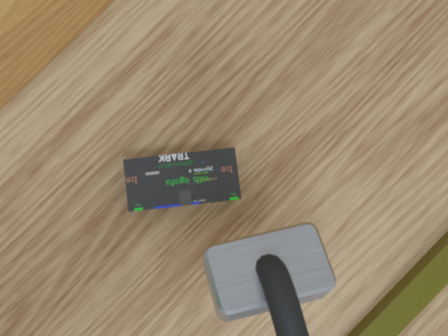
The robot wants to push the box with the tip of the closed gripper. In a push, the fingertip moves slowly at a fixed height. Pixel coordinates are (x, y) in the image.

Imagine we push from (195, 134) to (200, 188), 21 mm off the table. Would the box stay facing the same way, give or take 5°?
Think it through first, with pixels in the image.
In the image, it goes mostly down.
The center of mass is at (181, 180).
The push's line passes right of the center of mass.
Pushing down, right of the center of mass, turns it clockwise.
Answer: No.
